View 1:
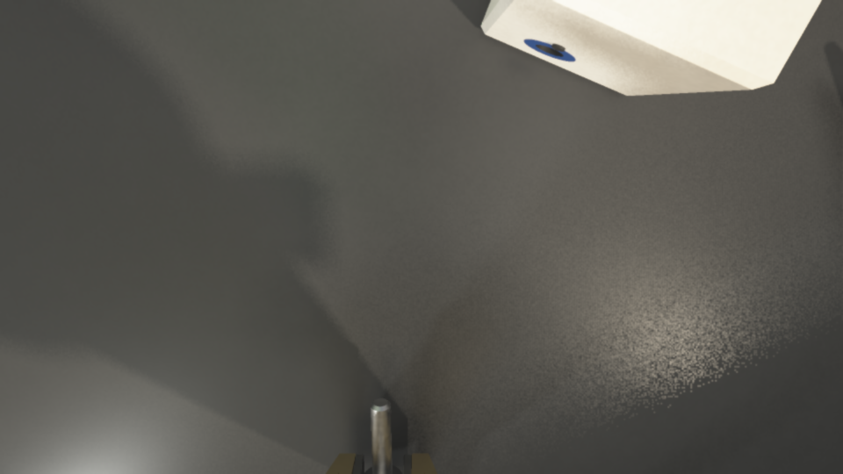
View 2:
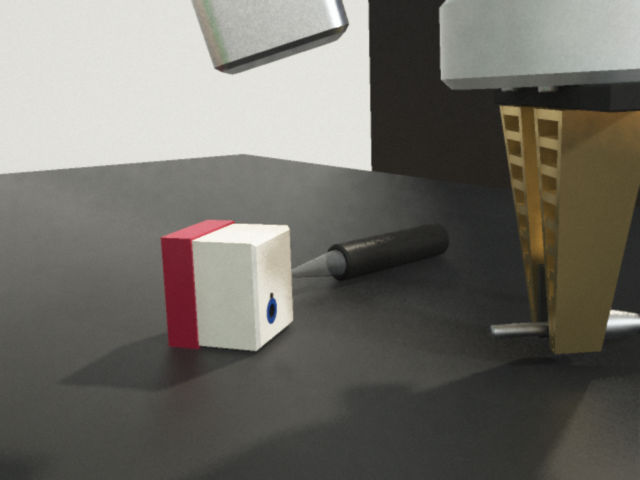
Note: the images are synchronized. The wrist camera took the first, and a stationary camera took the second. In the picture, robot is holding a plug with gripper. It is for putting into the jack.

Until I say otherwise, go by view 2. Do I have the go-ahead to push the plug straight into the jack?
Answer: No. Swing the plug's rear end 8° down in the image and 20° toward the camera, pivoting on its leading end. Shift the plug 1 mm up in the image and 2 mm away from the camera. Then guide it straight in.
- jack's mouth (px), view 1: [549, 50]
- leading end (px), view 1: [380, 402]
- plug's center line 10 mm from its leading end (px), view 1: [381, 445]
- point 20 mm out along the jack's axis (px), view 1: [496, 170]
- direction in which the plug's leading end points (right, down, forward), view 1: [0.00, -0.97, -0.25]
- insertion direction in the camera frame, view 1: [0.37, -0.89, -0.26]
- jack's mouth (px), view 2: [271, 310]
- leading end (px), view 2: [490, 332]
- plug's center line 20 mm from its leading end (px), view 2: [559, 327]
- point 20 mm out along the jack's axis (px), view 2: [330, 315]
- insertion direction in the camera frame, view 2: [-0.94, -0.04, 0.33]
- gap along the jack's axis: 70 mm
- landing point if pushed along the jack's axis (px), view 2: [268, 315]
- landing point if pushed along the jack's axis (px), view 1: [534, 44]
